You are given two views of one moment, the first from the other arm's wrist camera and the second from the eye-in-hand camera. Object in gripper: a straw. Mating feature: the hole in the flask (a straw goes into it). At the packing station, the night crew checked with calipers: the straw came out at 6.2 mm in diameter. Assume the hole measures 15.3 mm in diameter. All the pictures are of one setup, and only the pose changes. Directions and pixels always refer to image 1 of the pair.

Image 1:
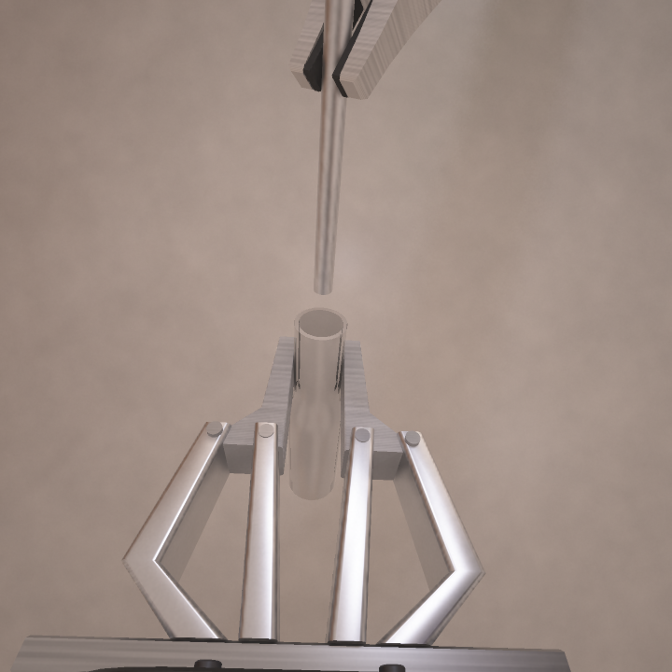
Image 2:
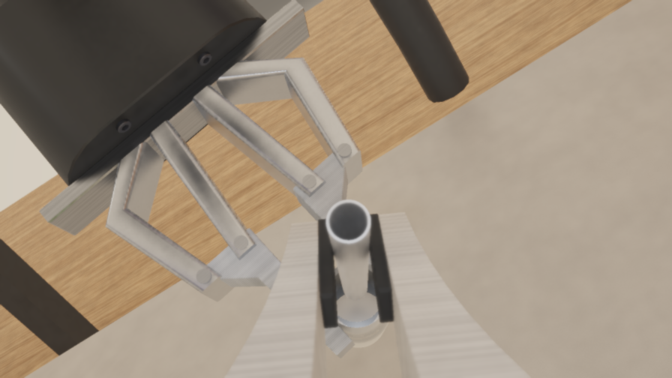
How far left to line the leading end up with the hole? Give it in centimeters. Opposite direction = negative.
0.00
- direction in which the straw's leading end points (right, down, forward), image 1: [-0.07, 0.77, 0.63]

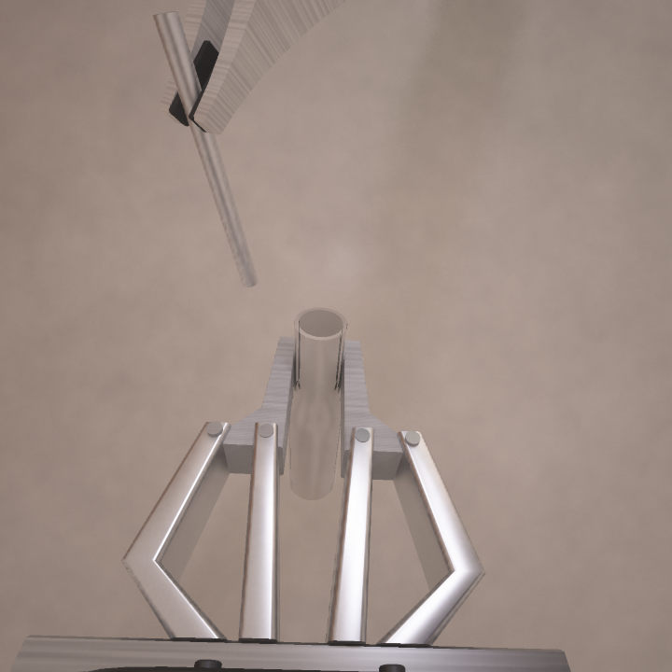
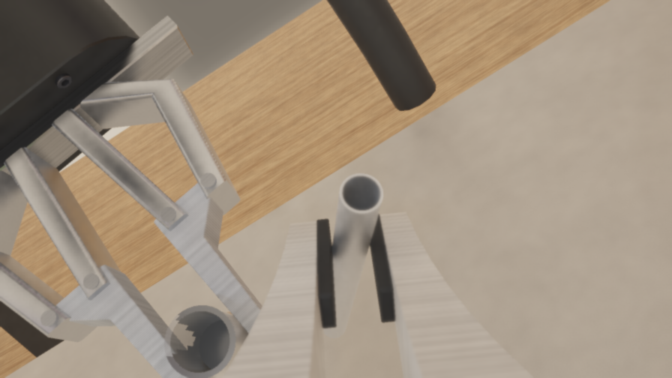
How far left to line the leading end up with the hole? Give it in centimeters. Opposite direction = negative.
-2.50
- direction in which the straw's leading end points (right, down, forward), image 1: [0.11, 0.73, 0.68]
